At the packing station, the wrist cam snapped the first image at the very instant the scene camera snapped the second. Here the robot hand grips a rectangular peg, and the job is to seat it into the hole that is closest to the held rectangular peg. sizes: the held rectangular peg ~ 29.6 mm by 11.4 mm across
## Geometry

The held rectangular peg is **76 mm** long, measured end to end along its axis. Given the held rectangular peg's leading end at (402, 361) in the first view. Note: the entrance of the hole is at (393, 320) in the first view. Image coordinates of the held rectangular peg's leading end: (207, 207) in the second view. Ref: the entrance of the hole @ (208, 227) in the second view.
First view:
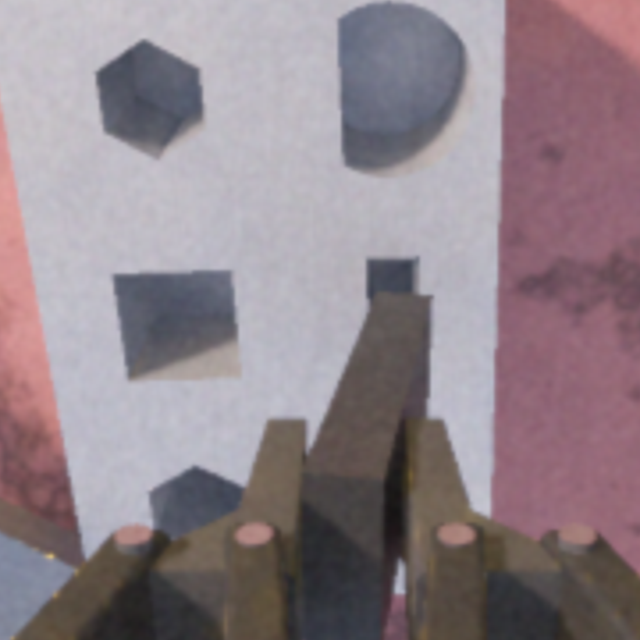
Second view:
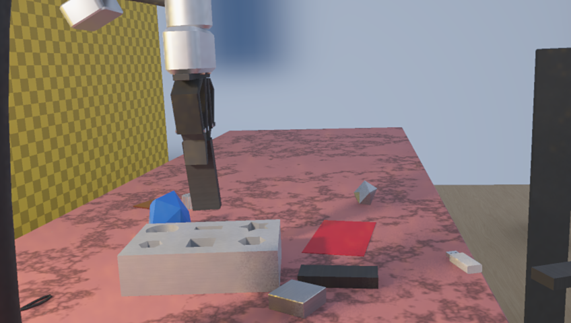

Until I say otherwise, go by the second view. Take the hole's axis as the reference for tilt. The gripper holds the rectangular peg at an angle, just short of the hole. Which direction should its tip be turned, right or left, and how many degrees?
Left, 4.5 degrees
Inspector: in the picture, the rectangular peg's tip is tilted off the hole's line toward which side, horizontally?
Right
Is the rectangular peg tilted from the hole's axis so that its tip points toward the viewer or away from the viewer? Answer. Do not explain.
Away
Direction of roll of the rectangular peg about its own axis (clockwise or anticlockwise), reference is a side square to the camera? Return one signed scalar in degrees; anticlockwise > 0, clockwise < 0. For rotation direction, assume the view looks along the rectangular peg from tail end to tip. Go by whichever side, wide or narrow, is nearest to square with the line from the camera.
-13.4
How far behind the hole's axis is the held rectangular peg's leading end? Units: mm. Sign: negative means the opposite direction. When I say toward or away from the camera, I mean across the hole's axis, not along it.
1.2
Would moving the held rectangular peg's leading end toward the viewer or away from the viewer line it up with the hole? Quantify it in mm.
Toward, 1.2 mm
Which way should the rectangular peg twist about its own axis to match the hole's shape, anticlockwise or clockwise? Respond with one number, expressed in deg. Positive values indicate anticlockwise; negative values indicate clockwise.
2.0
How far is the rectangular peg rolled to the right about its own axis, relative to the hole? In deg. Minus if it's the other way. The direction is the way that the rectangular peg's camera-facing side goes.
-2.0
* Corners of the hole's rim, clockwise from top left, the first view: (365, 258), (419, 256), (420, 378), (369, 380)
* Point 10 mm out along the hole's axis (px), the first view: (395, 338)
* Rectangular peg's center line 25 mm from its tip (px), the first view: (387, 412)
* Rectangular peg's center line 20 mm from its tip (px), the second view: (204, 190)
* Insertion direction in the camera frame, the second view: [0.04, 0.98, 0.18]
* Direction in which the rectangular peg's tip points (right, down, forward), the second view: [0.09, 0.94, 0.32]
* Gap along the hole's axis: 22.0 mm
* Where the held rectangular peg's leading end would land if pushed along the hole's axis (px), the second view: (208, 227)
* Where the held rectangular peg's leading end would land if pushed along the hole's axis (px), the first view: (399, 319)
